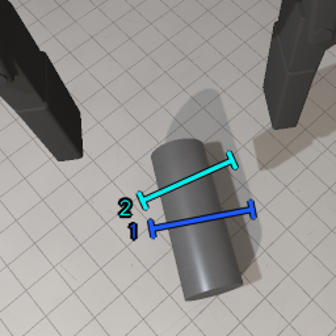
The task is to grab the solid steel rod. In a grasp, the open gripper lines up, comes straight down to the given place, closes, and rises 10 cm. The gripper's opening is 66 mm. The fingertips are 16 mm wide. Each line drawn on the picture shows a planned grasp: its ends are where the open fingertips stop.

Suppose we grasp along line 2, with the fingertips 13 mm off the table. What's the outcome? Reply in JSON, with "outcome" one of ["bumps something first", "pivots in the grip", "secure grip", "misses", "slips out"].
{"outcome": "pivots in the grip"}
